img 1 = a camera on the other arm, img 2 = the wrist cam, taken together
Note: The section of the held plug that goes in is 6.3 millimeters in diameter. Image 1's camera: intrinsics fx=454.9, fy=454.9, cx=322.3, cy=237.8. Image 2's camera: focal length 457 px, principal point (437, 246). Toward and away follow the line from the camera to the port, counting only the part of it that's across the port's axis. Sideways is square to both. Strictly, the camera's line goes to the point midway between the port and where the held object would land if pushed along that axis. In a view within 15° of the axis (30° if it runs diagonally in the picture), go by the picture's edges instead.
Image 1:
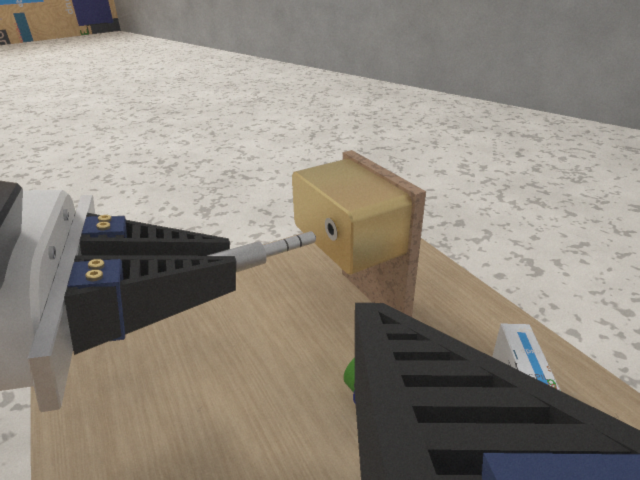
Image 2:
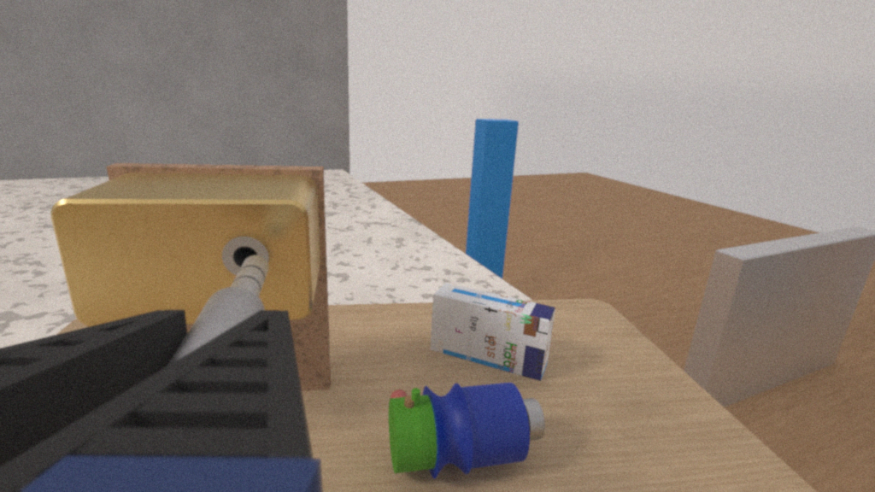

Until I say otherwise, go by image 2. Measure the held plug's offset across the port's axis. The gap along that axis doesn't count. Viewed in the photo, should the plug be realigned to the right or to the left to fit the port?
Left
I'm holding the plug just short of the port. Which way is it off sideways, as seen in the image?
Right.
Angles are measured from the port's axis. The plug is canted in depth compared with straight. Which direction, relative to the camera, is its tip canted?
Away from the camera
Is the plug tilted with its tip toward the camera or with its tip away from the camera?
It's tilted 4.4° with its tip away from the camera.
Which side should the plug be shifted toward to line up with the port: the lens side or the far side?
the far side
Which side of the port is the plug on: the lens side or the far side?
the lens side
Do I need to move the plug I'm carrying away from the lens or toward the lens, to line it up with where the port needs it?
I need to move it away from the lens.
